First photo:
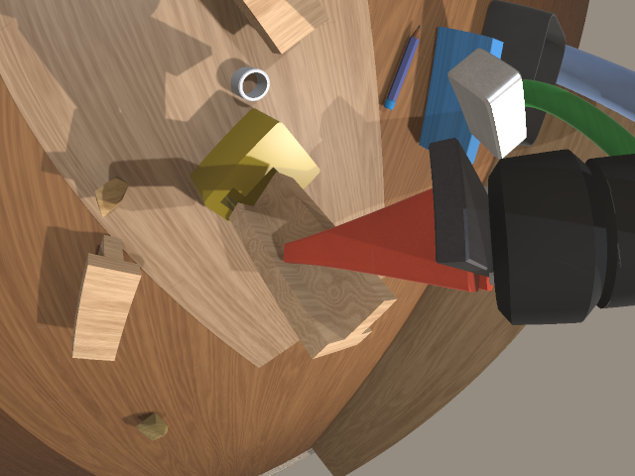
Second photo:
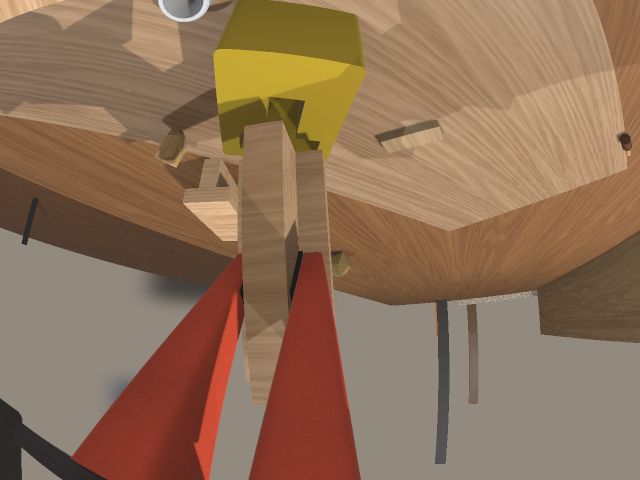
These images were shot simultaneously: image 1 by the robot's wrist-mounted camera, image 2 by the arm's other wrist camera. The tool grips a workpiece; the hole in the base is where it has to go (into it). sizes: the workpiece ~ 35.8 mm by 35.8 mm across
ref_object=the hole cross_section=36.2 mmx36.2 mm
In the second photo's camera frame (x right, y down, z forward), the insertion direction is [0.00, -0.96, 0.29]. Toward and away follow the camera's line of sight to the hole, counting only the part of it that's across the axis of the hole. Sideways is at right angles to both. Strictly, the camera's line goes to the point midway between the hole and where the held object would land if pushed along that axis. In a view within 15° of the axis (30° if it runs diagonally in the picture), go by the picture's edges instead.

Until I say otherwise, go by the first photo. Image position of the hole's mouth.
(259, 194)
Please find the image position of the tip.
(268, 199)
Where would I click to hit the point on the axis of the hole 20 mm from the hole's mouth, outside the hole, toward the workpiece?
(274, 210)
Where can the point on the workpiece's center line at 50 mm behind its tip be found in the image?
(312, 260)
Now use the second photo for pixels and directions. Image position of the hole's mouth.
(281, 127)
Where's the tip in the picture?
(275, 146)
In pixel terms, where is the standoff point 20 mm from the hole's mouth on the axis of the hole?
(277, 167)
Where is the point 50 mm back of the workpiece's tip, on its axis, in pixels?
(278, 274)
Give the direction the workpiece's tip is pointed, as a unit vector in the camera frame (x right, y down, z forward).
[-0.07, -0.98, 0.17]
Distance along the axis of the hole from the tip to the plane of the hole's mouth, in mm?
11.6 mm
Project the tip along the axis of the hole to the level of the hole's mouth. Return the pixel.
(277, 124)
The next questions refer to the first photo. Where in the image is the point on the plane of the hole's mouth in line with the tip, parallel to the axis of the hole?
(259, 190)
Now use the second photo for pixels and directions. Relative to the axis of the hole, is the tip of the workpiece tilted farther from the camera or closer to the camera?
Closer
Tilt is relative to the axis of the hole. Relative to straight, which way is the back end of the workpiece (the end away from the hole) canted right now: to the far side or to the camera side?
Far side
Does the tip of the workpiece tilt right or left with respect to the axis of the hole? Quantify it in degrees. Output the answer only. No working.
Left, 5°
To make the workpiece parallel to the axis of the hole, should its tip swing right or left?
Right
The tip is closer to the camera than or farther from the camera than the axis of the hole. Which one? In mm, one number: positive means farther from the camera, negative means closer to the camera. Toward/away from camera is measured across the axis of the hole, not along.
-2.0
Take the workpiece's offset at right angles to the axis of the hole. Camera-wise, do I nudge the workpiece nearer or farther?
farther
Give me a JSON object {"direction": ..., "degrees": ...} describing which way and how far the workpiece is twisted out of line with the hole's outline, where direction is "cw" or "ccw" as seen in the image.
{"direction": "ccw", "degrees": 18}
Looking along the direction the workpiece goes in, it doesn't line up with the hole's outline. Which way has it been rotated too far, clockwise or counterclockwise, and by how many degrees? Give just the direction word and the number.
counterclockwise 18
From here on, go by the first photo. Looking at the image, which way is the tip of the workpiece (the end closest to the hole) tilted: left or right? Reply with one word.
right
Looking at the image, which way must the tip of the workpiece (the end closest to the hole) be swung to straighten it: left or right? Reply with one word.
left
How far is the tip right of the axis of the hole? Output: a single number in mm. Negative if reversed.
+1.8
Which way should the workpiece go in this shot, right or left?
It should go left.
